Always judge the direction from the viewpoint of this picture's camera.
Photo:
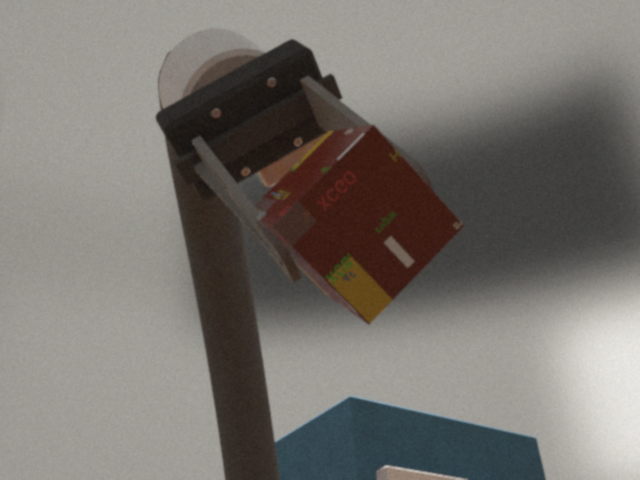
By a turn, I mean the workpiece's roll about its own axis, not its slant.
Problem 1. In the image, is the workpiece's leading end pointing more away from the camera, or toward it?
toward
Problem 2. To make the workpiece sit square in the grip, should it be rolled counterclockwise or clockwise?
clockwise
